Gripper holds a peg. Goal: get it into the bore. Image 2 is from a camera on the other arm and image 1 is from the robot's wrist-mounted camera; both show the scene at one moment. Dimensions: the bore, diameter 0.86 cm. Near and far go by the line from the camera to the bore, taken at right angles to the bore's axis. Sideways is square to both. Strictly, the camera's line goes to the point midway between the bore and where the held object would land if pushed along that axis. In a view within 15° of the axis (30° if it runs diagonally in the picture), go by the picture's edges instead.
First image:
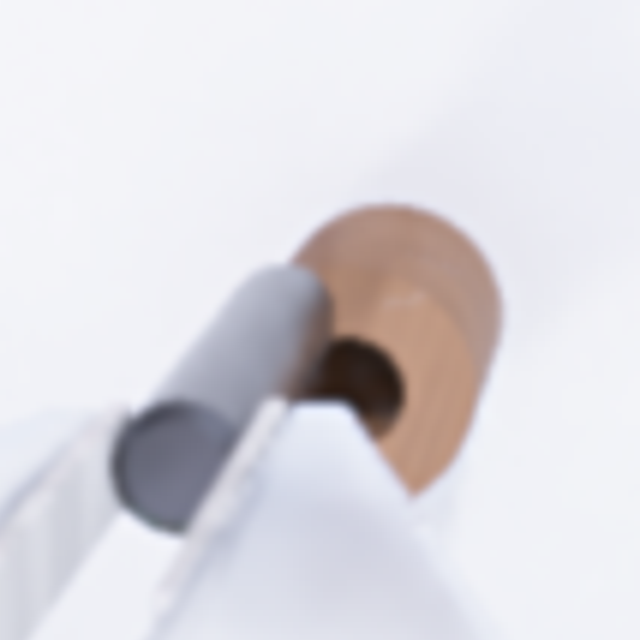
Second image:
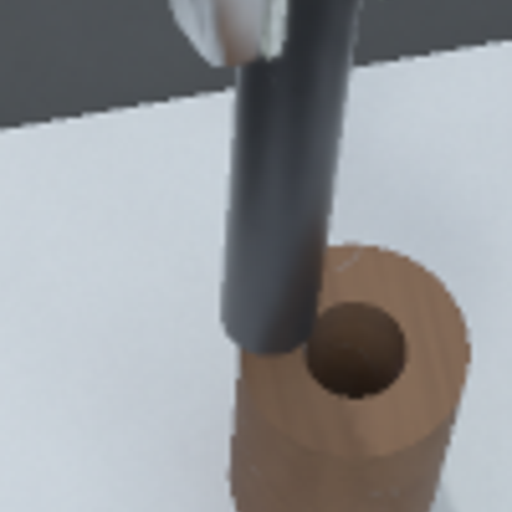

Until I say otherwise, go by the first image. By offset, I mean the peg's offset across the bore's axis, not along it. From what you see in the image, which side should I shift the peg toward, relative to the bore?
The right

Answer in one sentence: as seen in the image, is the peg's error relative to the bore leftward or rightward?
Its error is leftward.

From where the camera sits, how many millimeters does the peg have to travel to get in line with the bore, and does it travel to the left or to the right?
7.1 mm, to the right

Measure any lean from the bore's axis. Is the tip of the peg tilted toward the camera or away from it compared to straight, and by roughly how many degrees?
Away from the camera, 4.1°

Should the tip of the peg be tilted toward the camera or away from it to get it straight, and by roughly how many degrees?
Toward the camera, 4.1°

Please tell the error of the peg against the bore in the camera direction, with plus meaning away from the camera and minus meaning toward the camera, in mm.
-2.6 mm
